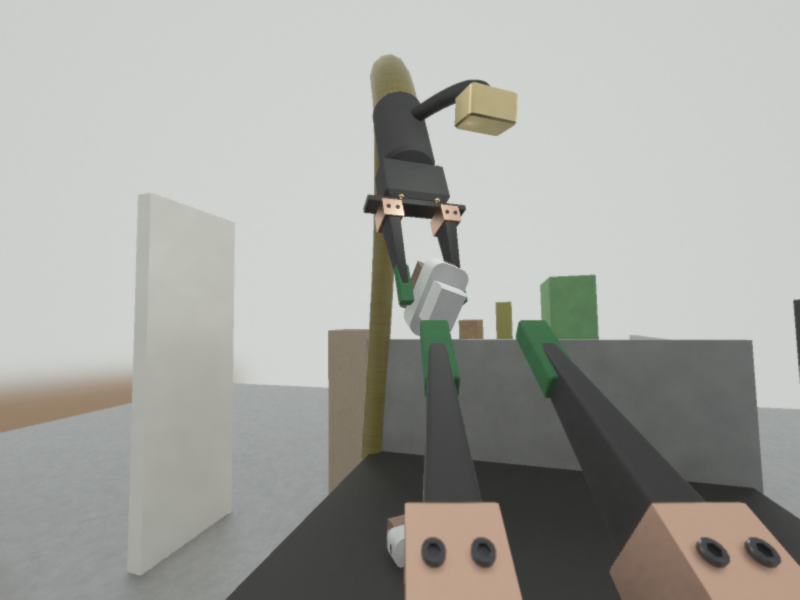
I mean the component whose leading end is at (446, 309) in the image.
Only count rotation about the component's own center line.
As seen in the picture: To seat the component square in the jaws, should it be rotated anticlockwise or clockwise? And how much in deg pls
16 degrees anticlockwise
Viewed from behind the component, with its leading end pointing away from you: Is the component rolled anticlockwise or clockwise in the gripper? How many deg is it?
16 degrees anticlockwise
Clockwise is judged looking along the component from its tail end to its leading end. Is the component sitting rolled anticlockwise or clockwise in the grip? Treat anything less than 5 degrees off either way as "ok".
anticlockwise
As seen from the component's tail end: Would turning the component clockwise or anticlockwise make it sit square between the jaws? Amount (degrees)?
16 degrees clockwise
